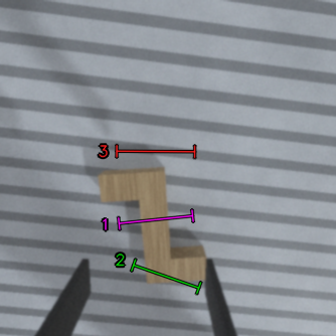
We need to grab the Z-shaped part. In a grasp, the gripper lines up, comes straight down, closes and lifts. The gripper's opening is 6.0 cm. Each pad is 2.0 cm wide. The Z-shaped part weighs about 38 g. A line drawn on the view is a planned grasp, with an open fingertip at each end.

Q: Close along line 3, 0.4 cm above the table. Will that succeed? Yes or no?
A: No
